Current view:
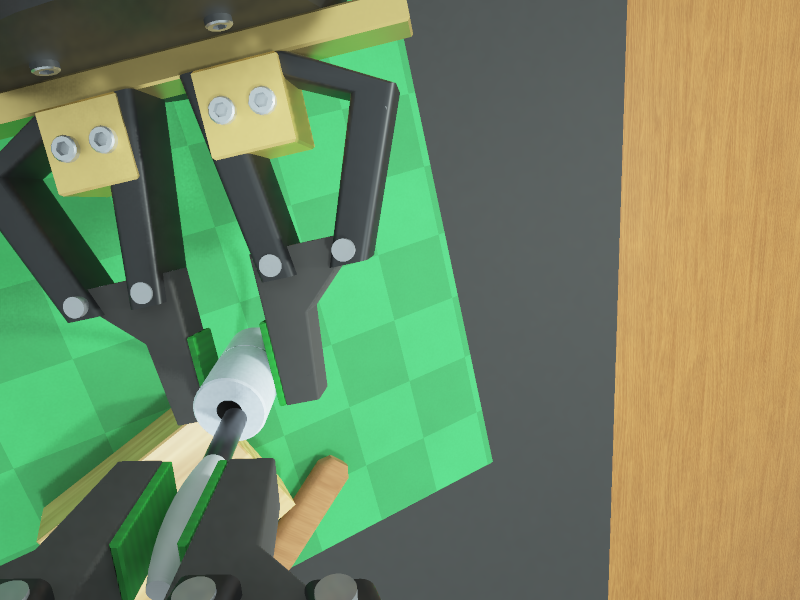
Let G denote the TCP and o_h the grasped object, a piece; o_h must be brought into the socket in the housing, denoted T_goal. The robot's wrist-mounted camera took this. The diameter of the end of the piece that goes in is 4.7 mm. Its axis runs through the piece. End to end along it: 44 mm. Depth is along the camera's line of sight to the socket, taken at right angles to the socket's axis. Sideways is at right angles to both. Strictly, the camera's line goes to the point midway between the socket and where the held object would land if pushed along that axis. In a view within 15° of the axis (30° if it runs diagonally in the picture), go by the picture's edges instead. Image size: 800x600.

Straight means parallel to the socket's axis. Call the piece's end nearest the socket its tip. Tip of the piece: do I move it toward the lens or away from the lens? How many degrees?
Toward the lens, 3.8°
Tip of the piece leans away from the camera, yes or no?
Yes
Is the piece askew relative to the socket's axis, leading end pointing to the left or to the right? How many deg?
Left, 1.3 deg
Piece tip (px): (235, 417)
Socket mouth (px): (229, 411)
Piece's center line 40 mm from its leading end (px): (168, 569)
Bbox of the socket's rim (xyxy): [216, 400, 242, 422]
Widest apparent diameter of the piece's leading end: 24 px
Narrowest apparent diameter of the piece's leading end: 20 px
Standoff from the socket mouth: 0 mm
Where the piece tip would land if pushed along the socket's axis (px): (235, 417)
